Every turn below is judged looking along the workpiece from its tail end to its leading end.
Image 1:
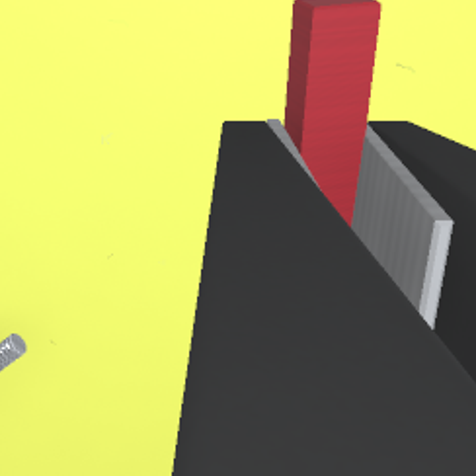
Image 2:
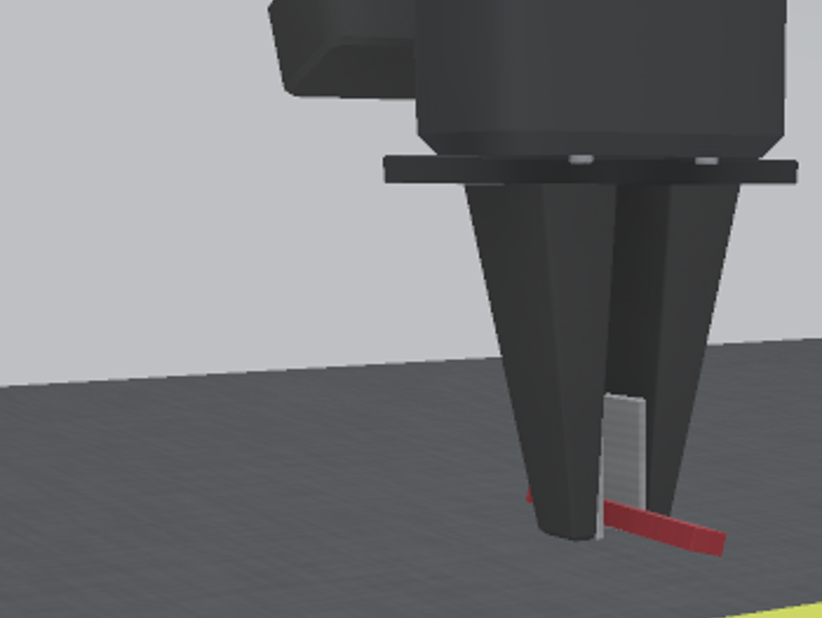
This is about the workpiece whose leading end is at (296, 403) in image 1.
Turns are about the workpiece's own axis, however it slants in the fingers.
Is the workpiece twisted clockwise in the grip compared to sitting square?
No
